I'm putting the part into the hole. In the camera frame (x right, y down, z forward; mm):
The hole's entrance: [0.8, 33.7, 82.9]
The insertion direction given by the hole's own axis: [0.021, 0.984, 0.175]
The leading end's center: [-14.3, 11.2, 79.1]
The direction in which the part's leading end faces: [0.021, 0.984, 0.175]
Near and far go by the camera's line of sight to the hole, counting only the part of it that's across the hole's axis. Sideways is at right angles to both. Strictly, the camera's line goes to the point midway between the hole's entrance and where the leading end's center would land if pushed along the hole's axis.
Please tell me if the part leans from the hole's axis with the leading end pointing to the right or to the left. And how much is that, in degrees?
0 deg

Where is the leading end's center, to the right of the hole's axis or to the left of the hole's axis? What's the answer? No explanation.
left

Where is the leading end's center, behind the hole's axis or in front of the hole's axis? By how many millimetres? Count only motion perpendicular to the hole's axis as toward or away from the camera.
behind, 2 mm
